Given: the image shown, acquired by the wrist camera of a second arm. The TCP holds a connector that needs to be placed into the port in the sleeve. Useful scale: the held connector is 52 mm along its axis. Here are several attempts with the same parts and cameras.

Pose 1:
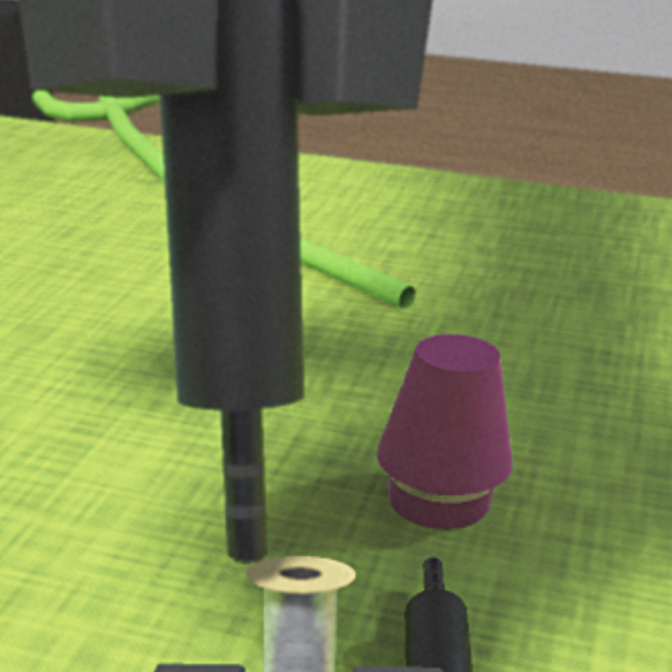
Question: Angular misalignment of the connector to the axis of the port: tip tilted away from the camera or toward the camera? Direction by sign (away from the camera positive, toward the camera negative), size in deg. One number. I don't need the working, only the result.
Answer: 2
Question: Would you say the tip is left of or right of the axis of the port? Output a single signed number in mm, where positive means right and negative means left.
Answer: -4.6

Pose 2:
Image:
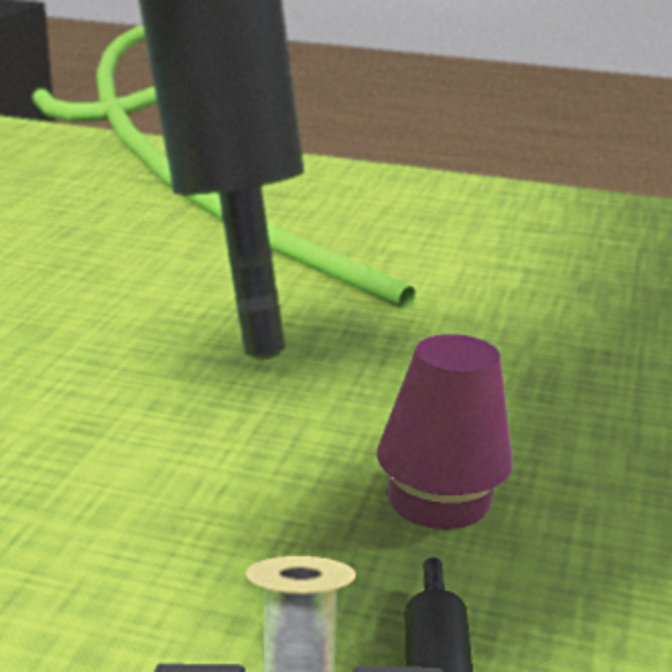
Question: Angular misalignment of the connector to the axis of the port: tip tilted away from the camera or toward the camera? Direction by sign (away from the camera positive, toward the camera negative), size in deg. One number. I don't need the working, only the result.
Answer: 8
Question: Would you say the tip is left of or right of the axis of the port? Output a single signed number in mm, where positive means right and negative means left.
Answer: -3.2

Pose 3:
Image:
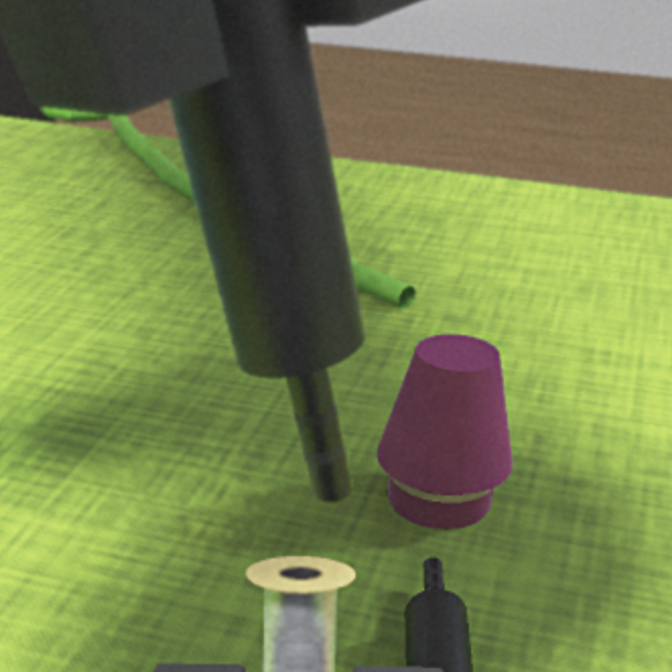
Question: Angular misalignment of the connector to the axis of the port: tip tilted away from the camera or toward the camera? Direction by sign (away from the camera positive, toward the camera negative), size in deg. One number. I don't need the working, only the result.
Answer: 17
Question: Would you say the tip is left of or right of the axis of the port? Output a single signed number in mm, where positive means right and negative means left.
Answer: 2.8

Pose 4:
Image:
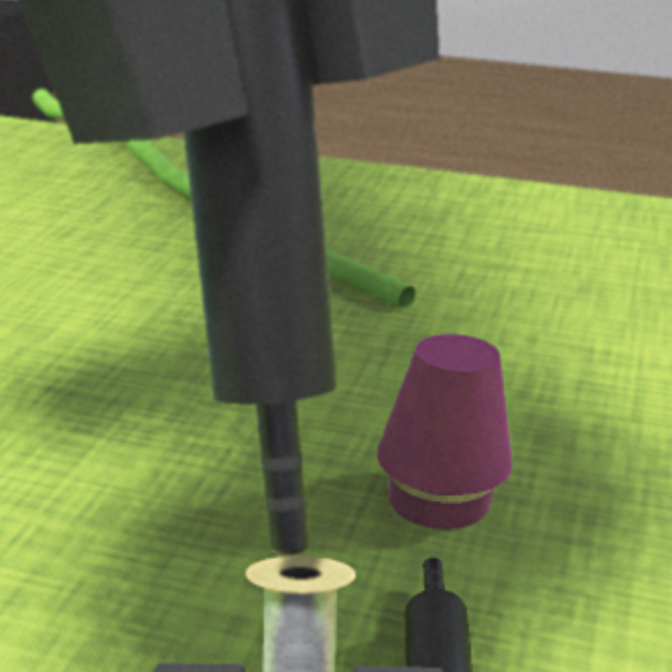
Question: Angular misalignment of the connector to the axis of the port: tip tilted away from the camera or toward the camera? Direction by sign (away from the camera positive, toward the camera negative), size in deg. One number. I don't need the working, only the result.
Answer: 0
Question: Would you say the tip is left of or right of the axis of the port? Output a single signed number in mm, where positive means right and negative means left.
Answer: -0.9

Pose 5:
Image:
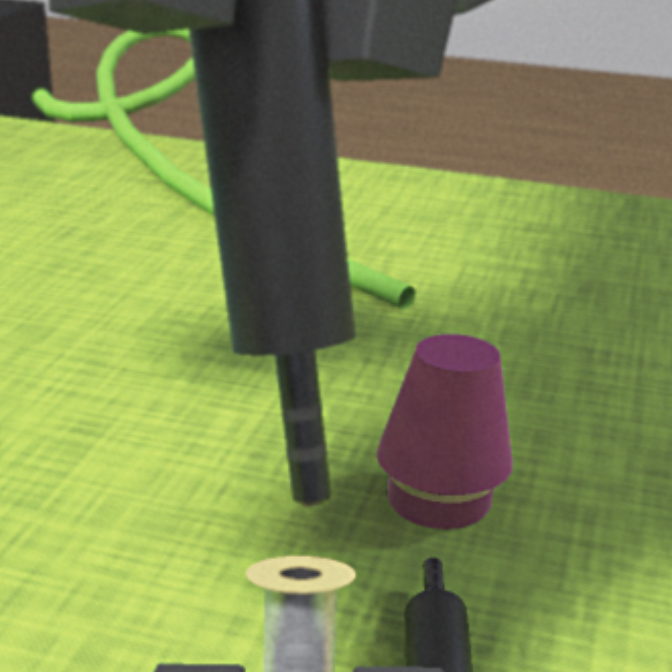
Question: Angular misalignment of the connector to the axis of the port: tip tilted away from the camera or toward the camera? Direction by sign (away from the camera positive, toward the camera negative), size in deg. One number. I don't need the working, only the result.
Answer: 2
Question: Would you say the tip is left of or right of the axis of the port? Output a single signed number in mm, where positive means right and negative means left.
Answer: 1.0
